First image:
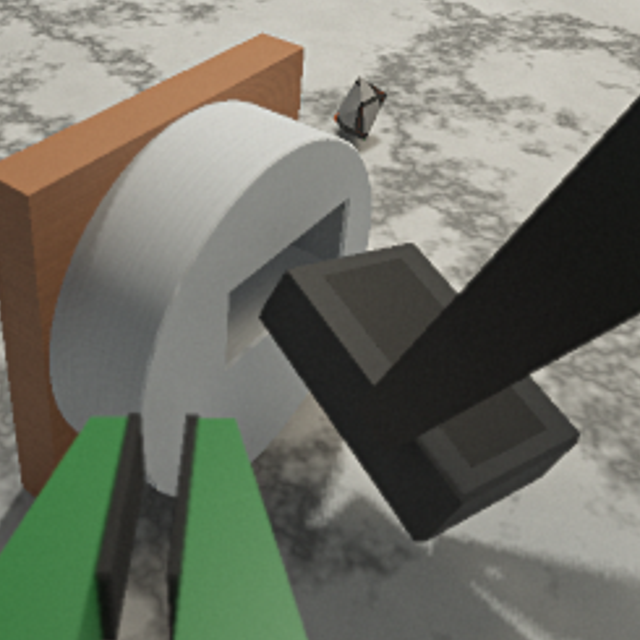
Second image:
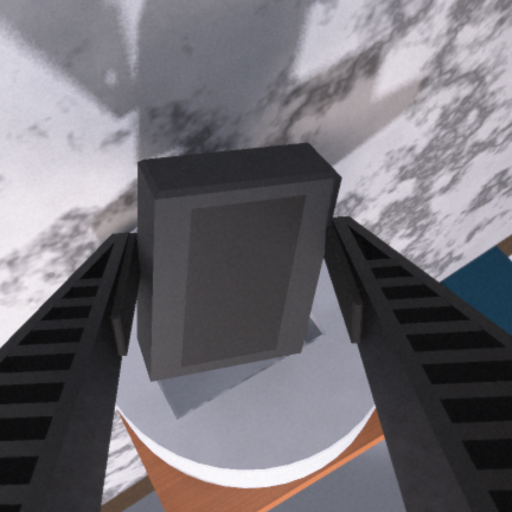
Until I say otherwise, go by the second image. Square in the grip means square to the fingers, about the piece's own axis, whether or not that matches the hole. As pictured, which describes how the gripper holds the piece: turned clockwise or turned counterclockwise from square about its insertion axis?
It's held turned counterclockwise from square.

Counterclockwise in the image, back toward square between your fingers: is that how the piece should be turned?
No

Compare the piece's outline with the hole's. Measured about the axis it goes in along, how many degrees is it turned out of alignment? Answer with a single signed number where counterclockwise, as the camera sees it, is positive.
-11.3 degrees

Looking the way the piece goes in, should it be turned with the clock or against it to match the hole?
Against it

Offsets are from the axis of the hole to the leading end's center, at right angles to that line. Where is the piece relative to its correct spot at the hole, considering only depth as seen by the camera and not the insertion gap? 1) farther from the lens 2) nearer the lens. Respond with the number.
2

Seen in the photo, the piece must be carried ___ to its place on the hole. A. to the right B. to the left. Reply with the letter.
A

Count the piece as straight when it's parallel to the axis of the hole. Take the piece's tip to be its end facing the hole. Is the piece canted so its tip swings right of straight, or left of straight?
Left

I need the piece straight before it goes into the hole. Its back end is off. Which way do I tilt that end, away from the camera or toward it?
Toward the camera.

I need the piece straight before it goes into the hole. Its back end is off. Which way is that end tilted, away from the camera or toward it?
Away from the camera.
